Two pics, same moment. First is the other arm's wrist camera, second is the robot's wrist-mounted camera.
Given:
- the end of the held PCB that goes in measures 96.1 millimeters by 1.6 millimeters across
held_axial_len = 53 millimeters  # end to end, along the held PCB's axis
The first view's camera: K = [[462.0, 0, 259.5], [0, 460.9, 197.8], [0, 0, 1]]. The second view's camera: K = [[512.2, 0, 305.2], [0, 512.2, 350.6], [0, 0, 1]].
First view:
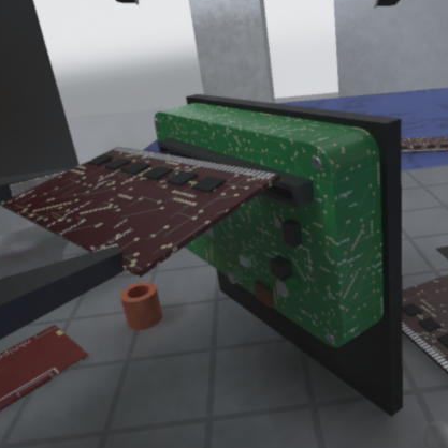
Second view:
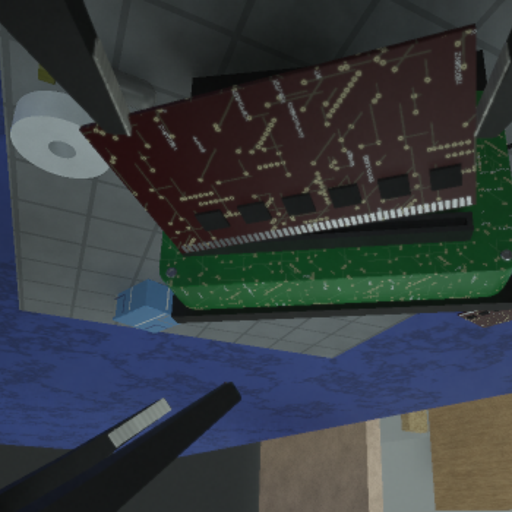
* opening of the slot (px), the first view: x=212, y=167
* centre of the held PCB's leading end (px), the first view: x=184, y=159
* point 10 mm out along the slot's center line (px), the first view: x=190, y=174
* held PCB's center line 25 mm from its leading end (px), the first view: x=130, y=189
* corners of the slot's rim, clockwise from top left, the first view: x=160, y=146, x=290, y=190, x=291, y=199, x=161, y=152
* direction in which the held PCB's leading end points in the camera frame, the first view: [0.66, -0.47, 0.59]
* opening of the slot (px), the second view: x=320, y=229
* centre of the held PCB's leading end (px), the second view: x=317, y=229
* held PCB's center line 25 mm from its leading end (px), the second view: x=293, y=172
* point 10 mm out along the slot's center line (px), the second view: x=317, y=213
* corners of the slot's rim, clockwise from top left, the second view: x=185, y=234, x=463, y=217, x=464, y=225, x=185, y=241
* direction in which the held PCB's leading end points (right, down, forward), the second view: [0.29, 0.43, 0.86]
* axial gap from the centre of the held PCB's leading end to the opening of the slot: 11 mm
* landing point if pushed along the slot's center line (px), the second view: x=320, y=246
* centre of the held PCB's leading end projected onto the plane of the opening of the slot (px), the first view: x=209, y=151
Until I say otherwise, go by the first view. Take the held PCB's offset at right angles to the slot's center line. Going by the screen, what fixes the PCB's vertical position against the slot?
Bring it lower
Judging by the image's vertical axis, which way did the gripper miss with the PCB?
Up
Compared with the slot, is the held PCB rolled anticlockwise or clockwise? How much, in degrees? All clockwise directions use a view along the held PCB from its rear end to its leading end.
0.0°
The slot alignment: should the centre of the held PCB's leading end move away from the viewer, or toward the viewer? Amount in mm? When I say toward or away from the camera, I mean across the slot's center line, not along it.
away, 2 mm
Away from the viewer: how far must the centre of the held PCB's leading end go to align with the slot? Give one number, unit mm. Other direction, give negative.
+2
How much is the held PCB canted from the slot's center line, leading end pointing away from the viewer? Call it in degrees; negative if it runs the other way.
+7.1
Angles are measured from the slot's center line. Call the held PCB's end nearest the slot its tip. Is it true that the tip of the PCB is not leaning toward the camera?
Yes
